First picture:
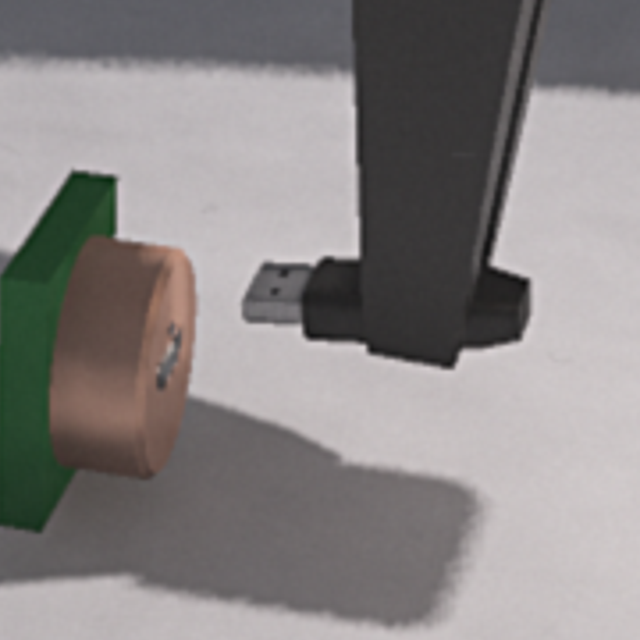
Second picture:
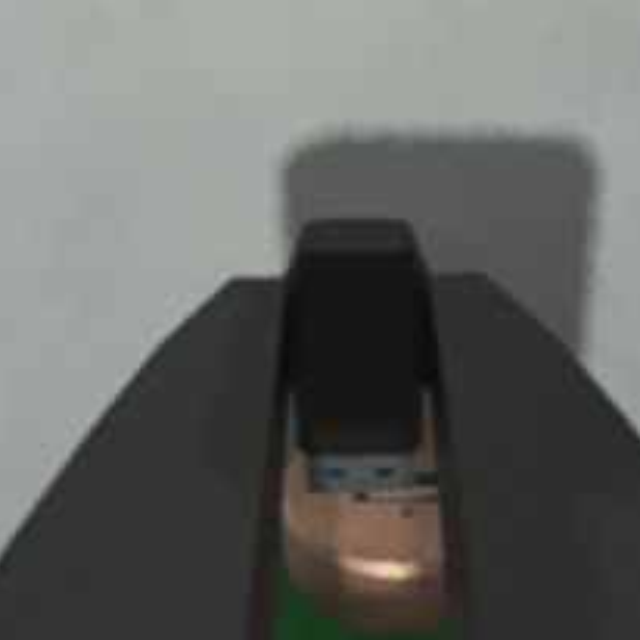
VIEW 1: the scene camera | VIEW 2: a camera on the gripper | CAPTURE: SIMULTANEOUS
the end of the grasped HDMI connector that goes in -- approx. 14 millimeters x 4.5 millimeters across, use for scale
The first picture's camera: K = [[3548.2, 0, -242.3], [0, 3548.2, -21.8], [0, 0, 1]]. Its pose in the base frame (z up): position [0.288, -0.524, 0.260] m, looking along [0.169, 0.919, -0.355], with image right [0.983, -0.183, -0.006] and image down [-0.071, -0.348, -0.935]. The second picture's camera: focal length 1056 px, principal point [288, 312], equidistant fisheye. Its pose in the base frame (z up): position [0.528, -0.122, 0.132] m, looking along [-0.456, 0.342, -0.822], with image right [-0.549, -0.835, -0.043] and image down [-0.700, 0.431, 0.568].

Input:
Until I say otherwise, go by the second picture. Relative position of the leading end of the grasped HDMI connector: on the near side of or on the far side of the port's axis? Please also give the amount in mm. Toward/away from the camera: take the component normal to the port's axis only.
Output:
Near side, 10 mm
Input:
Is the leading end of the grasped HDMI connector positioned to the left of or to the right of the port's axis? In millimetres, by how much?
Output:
Left, 6 mm
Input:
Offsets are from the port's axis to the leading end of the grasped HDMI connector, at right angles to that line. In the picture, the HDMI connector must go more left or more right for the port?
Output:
More right
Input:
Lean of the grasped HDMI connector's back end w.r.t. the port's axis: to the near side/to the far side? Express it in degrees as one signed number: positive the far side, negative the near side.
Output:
-5.7
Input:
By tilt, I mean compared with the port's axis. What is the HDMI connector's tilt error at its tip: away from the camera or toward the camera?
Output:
The tip is off by 5.7° away from the camera.
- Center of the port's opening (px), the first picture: [169, 361]
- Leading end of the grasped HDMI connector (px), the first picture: [251, 294]
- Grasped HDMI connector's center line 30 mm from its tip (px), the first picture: [456, 306]
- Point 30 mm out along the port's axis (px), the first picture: [372, 392]
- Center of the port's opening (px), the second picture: [405, 487]
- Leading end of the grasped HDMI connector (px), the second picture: [359, 481]
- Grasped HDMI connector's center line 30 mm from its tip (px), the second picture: [357, 306]
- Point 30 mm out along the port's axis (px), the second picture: [409, 316]
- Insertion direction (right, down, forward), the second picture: [0.05, 0.82, 0.57]
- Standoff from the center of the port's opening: 10 mm
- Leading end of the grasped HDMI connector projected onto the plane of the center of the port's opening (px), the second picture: [360, 535]
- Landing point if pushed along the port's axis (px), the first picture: [182, 284]
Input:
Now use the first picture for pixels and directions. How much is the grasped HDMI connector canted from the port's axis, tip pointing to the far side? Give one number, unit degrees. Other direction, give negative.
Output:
2.7
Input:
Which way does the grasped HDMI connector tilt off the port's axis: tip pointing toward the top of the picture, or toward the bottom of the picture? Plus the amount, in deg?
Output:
Down, 5.0°
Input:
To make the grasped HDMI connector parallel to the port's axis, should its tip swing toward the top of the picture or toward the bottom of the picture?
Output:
Up
